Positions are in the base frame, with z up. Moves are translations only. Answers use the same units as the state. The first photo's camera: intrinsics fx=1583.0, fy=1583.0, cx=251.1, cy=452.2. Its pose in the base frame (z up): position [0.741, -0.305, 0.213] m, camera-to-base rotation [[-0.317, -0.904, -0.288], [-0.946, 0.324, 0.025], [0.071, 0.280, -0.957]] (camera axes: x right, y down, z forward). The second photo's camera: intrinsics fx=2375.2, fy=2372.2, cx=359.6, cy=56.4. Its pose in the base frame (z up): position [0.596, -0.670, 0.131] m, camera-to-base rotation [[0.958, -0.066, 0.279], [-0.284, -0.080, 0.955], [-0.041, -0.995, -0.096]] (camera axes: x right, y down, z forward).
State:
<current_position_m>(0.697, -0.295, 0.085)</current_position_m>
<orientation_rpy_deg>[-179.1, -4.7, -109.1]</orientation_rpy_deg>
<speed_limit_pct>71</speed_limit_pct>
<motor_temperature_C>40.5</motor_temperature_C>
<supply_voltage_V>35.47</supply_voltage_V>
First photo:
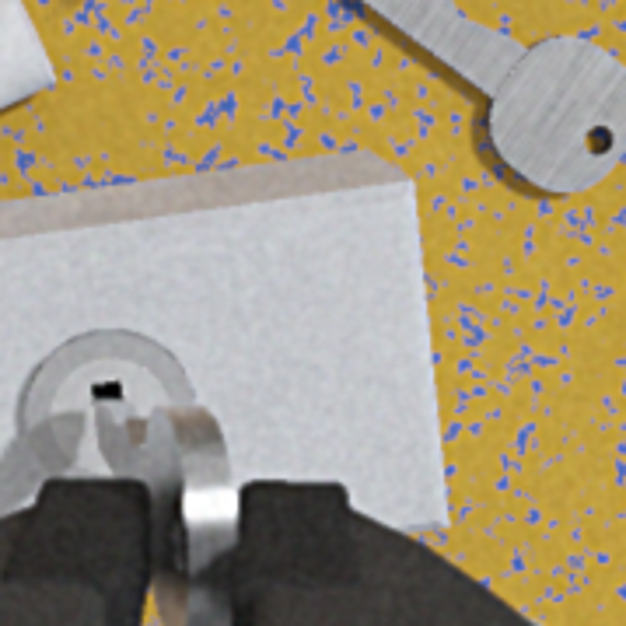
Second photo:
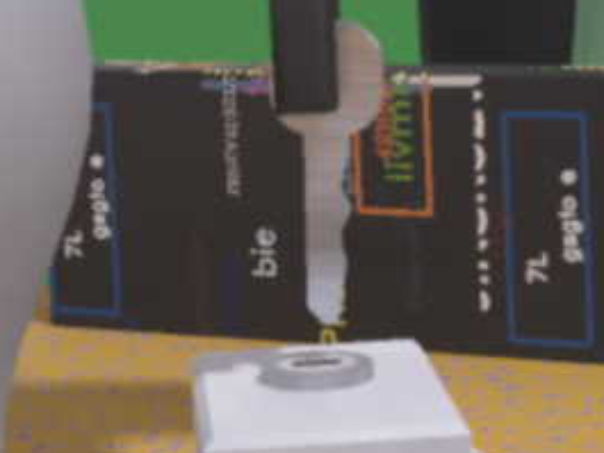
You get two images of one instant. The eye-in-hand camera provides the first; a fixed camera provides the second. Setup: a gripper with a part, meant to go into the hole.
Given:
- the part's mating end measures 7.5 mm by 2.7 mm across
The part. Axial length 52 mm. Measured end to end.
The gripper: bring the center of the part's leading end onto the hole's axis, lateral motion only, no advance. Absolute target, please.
(0.694, -0.294, 0.085)
